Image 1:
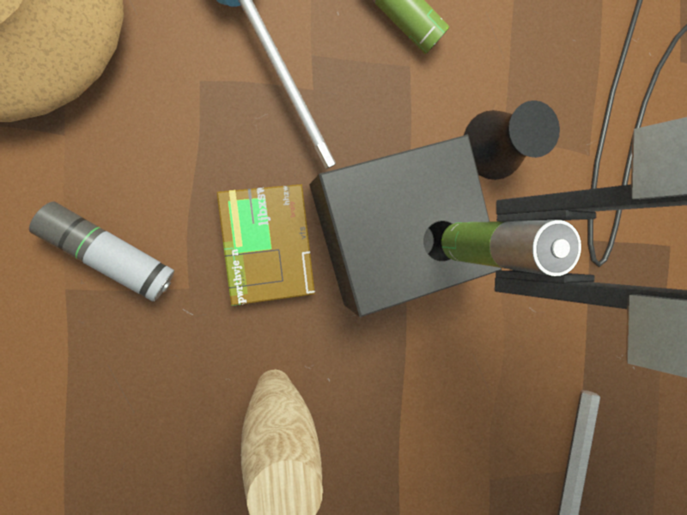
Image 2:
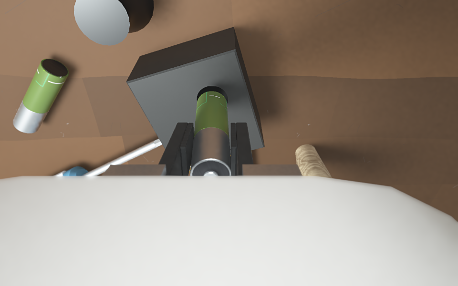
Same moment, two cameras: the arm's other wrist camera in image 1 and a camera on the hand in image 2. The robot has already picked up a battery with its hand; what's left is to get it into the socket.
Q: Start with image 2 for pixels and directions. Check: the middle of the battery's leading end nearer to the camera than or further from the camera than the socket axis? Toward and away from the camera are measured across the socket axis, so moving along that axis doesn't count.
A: nearer
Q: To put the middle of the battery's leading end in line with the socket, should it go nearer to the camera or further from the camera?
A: further
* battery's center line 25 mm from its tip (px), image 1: (499, 244)
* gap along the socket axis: 0.0087 m
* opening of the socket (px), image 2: (212, 99)
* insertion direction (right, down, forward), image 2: [-0.01, -0.63, 0.78]
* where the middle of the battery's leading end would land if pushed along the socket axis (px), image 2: (212, 95)
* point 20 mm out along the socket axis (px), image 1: (467, 241)
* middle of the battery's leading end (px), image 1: (459, 241)
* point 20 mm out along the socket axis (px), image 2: (210, 122)
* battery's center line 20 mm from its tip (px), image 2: (211, 127)
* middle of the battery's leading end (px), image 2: (211, 104)
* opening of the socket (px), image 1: (442, 241)
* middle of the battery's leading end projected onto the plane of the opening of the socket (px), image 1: (448, 241)
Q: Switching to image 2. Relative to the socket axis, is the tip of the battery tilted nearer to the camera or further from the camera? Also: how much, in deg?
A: 3° further
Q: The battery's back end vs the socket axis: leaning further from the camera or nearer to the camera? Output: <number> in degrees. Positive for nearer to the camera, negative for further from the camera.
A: +3
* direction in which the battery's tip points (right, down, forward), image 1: [-0.24, -0.07, 0.97]
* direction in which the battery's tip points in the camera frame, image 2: [-0.04, -0.59, 0.81]
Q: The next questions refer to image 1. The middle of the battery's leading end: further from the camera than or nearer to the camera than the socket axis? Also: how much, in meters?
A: 0.0026 m further
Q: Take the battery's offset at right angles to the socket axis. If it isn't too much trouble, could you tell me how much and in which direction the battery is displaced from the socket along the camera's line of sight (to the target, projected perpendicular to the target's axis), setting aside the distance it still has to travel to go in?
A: 2.6 mm away from the camera
